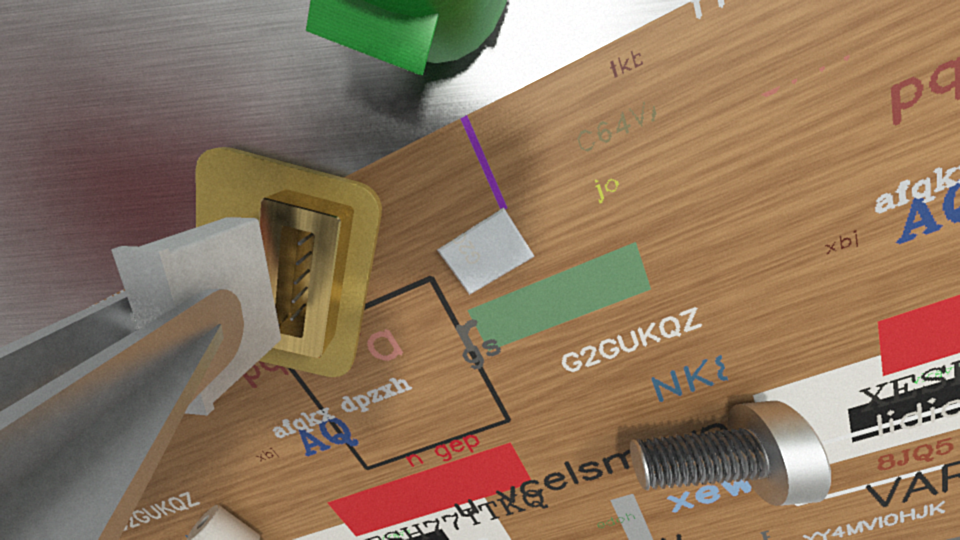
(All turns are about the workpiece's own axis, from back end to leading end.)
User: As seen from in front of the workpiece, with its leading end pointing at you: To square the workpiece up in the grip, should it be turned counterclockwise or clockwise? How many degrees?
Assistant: 2.1 degrees counterclockwise
